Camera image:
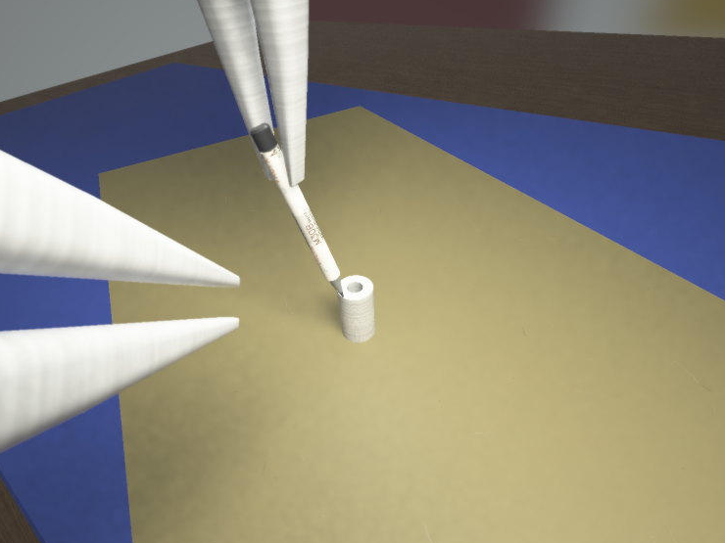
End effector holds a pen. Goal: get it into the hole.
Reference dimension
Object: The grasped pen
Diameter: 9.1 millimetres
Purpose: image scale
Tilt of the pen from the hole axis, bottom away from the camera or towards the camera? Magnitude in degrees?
Towards, 2°
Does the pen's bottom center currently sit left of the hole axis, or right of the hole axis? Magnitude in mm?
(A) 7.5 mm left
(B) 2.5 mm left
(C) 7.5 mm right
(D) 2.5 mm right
A
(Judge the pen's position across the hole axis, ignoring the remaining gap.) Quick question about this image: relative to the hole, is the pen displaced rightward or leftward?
It's displaced leftward.
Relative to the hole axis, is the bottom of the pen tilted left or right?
Right
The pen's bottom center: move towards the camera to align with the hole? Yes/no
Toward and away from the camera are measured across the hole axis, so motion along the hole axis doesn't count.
No
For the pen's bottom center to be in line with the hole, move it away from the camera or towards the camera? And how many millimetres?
Away, 10.5 mm
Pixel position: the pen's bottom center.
(343, 296)
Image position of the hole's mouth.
(354, 287)
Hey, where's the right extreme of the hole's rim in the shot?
(363, 286)
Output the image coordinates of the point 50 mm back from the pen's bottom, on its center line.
(309, 228)
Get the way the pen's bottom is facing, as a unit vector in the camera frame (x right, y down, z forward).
[0.35, 0.74, 0.58]
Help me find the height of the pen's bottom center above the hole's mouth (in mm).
3.0 mm
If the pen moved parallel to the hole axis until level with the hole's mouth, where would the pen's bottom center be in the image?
(343, 300)
